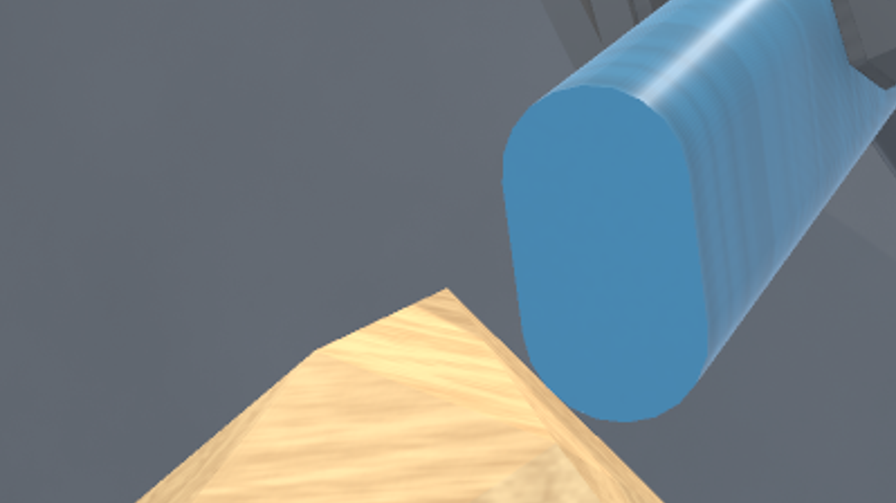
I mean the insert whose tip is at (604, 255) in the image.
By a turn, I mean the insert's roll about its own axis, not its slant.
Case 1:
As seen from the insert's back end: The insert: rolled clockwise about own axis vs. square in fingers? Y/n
no
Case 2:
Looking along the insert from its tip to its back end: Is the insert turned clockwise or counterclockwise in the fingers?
clockwise
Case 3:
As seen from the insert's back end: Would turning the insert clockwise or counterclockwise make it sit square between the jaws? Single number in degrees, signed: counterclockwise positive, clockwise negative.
-19
